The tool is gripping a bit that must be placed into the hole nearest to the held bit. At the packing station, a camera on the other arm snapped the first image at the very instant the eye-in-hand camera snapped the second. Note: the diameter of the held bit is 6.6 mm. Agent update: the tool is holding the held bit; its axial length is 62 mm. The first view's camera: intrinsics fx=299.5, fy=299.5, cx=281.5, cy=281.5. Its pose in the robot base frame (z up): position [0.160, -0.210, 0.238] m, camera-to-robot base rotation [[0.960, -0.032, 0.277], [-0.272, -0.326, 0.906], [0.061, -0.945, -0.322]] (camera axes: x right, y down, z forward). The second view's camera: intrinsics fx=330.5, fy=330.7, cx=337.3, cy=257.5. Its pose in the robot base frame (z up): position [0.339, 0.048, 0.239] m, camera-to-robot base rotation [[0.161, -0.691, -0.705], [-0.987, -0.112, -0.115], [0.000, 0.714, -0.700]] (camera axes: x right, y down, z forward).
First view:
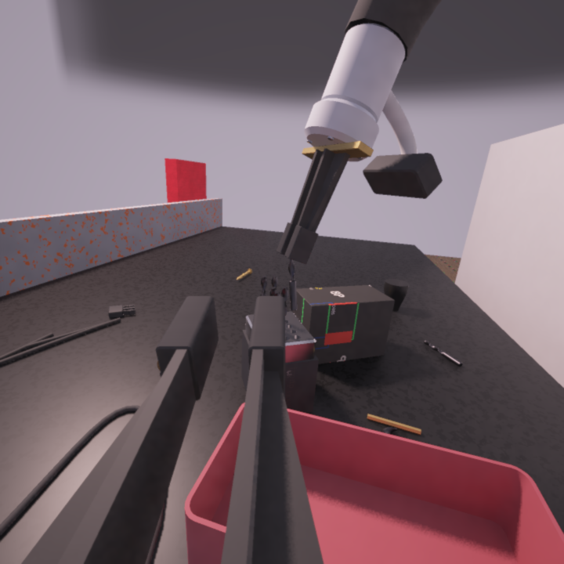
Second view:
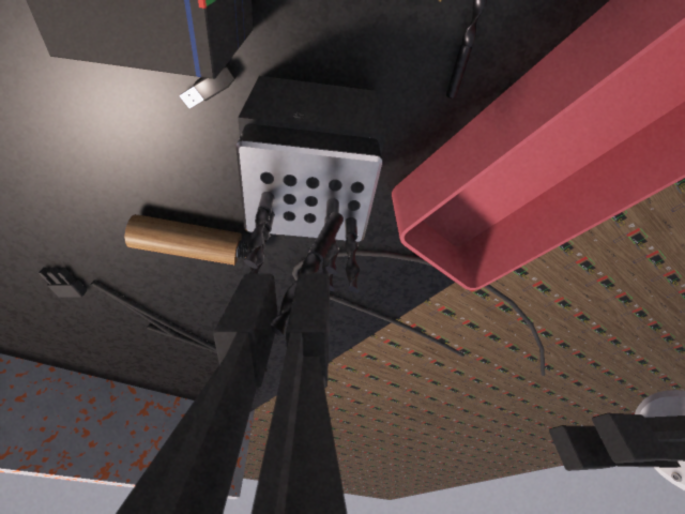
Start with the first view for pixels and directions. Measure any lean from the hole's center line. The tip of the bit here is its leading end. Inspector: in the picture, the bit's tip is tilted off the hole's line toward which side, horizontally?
Right

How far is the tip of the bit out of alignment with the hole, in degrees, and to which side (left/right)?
7 degrees, right

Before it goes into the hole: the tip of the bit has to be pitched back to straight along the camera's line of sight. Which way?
Away from the lens

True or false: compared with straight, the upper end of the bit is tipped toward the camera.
False

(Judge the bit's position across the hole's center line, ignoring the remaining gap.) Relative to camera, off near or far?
Near

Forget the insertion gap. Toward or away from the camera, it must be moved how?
Away from the camera

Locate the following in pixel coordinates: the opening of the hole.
(292, 331)

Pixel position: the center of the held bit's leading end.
(293, 310)

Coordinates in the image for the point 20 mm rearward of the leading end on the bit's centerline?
(292, 289)

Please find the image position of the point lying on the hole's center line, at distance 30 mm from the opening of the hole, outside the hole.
(295, 303)

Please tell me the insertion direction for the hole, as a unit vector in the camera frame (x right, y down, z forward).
[-0.06, 0.94, 0.32]

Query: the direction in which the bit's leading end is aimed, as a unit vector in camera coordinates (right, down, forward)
[0.05, 1.00, 0.03]

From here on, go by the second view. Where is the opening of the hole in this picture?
(335, 185)

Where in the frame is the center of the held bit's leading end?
(337, 217)

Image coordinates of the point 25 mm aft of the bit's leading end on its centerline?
(317, 254)

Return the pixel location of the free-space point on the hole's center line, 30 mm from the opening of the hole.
(334, 224)

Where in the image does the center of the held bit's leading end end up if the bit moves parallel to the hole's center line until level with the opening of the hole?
(337, 187)

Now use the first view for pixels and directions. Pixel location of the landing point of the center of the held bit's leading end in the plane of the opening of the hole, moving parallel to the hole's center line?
(292, 332)

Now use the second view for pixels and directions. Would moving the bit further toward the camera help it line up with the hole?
Yes

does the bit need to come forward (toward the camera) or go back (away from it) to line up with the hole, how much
forward, 1 mm
